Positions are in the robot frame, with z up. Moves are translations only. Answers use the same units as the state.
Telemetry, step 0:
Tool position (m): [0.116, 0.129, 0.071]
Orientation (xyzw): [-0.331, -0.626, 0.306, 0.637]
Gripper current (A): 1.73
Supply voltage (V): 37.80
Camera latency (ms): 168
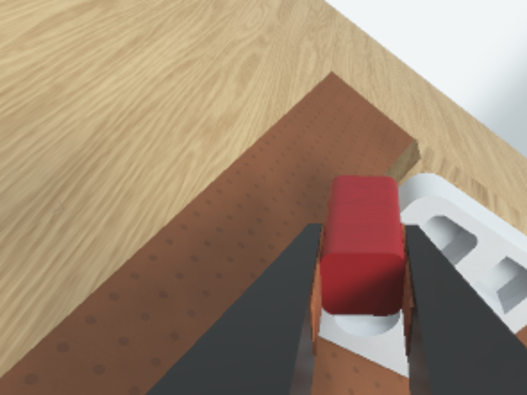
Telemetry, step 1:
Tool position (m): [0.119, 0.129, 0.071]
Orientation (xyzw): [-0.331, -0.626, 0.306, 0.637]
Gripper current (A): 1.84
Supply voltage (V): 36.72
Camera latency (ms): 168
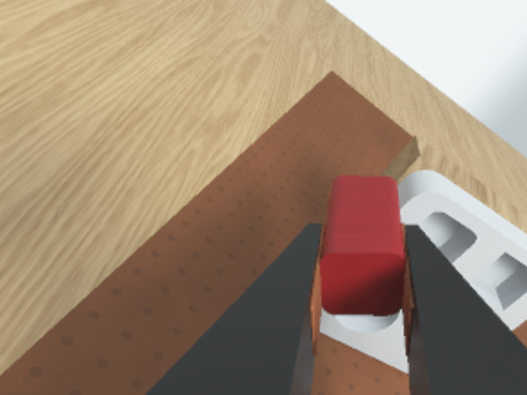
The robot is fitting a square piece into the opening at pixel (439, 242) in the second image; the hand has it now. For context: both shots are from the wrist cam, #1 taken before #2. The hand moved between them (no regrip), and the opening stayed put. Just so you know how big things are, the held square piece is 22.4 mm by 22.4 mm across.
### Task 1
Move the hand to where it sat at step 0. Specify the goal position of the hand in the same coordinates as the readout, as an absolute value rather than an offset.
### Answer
[0.116, 0.129, 0.071]

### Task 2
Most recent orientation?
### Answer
[-0.331, -0.626, 0.306, 0.637]
